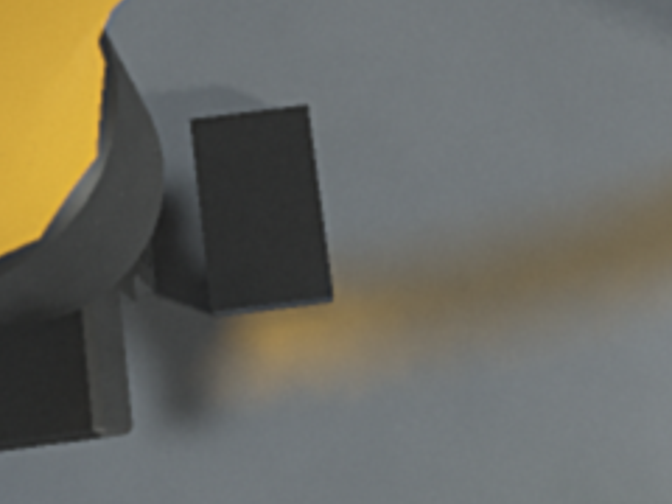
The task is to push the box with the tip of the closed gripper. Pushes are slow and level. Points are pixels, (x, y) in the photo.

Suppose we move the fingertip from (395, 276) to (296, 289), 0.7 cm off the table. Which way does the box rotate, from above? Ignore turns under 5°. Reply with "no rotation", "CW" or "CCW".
CW
